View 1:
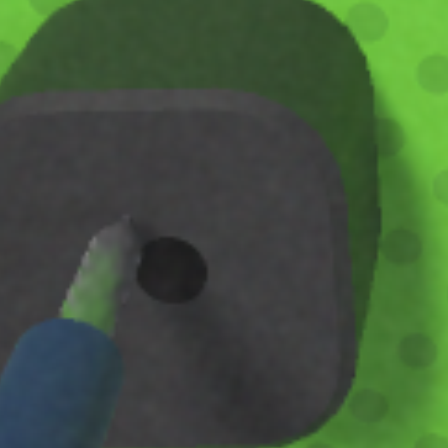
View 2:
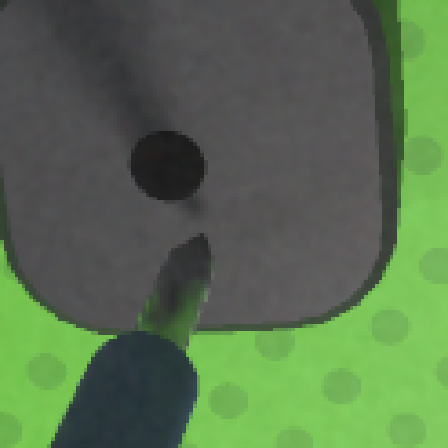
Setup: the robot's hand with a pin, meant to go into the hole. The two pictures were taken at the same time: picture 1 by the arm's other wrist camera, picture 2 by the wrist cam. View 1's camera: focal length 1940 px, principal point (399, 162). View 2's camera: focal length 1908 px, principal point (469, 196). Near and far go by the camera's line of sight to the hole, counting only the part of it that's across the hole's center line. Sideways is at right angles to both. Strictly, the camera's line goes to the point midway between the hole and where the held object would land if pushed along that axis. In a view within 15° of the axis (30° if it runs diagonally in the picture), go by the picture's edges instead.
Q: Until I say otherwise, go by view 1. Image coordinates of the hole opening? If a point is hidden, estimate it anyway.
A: (170, 270)
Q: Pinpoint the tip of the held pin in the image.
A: (128, 219)
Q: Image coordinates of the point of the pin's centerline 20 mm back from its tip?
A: (90, 314)
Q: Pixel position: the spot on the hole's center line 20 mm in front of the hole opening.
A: (128, 376)
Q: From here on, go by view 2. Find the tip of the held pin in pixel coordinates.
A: (202, 236)
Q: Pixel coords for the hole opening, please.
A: (167, 166)
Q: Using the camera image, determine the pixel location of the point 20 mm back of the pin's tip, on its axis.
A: (164, 329)
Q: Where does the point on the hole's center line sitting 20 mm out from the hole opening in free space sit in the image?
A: (134, 243)
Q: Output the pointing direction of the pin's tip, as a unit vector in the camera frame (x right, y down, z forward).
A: [0.03, -0.38, 0.92]
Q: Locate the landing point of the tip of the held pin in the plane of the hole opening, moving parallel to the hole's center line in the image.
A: (205, 228)
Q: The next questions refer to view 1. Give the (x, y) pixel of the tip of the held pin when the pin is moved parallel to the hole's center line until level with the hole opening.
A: (133, 209)
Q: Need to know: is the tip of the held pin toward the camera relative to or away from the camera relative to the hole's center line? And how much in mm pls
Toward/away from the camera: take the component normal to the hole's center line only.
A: 4.6 mm toward
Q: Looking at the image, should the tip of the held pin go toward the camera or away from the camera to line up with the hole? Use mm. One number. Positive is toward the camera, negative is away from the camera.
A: -4.6
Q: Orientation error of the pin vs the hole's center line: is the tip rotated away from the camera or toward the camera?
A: Away
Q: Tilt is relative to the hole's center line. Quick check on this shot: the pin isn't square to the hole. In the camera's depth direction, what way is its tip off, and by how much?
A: Away from the camera, 3°
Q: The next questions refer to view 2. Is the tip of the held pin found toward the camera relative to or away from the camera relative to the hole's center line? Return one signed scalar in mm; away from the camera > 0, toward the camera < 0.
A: 4.7
